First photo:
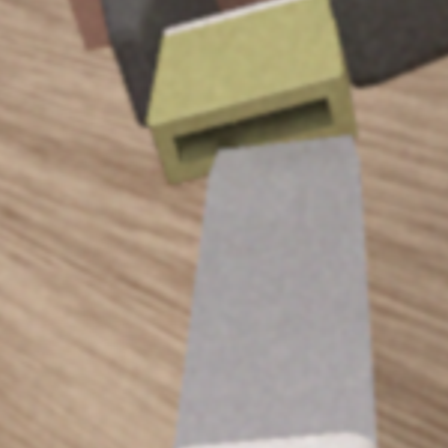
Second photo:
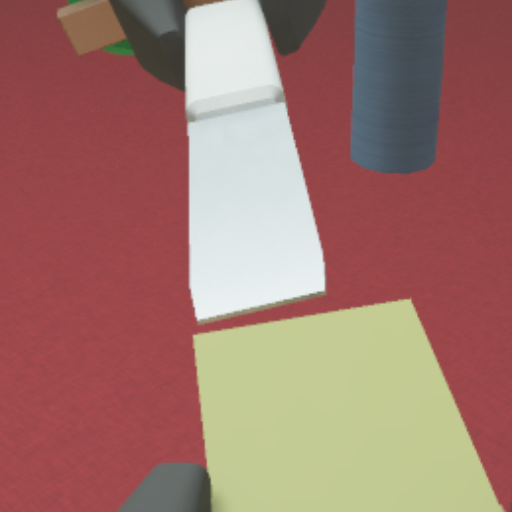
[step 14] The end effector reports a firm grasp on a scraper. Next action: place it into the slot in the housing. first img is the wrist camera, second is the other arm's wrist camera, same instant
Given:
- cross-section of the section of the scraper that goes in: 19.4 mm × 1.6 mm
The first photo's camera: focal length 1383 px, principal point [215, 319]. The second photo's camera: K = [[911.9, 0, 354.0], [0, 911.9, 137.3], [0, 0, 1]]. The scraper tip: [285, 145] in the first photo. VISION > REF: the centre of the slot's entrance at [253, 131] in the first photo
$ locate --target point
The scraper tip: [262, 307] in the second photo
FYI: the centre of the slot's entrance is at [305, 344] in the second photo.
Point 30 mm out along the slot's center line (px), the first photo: [252, 224]
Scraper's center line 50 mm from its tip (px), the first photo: [277, 370]
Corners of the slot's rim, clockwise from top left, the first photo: [171, 136], [327, 96], [335, 125], [181, 165]
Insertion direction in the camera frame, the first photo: [0.03, -0.49, 0.87]
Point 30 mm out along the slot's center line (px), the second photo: [271, 214]
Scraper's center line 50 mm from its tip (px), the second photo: [241, 148]
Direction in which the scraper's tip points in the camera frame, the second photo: [0.17, 0.42, -0.89]
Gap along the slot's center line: 8.4 mm
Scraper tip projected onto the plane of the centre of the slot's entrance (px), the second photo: [271, 349]
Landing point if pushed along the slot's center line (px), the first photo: [284, 122]
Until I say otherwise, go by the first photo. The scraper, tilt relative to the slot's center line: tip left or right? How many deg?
Right, 2°
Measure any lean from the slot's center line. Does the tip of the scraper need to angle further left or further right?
Further left
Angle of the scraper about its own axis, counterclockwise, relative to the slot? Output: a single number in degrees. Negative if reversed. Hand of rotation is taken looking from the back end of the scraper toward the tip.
-7
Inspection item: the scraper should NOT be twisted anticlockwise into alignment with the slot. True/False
False
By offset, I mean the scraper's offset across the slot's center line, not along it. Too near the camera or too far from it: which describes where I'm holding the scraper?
Too near the camera.
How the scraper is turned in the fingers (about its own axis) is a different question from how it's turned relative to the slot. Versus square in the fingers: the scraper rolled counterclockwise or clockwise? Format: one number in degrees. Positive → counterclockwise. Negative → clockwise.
8
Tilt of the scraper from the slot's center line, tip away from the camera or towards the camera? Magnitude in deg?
Towards, 5°
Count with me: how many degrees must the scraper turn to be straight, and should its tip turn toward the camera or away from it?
5 degrees, away from the camera.
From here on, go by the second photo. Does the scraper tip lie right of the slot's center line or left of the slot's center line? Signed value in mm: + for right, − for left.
-4.4
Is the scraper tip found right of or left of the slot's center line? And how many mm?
Left, 4.4 mm
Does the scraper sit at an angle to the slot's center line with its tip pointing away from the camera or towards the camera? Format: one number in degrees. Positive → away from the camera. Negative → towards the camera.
-5
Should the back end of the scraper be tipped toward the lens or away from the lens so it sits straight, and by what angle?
Toward the lens, 5°
